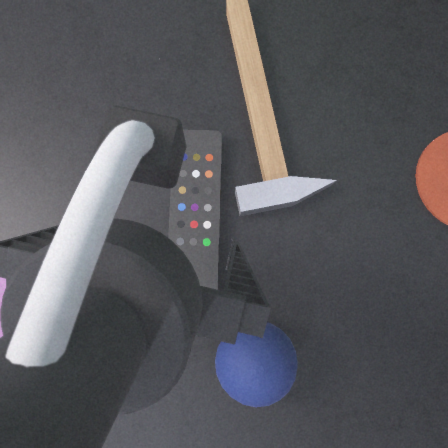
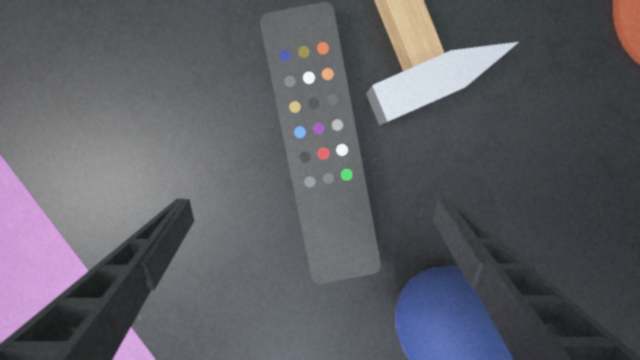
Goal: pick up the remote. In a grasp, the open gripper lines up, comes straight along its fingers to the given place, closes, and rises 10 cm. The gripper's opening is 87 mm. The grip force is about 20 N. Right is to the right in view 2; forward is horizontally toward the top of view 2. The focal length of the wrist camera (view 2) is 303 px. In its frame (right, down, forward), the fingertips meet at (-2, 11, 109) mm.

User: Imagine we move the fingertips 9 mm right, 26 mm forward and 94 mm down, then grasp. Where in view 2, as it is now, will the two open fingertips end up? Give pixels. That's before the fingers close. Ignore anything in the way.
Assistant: (262, 147) and (393, 148)

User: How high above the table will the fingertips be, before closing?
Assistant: 10 mm

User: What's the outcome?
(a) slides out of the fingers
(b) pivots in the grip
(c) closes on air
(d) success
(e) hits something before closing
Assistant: d
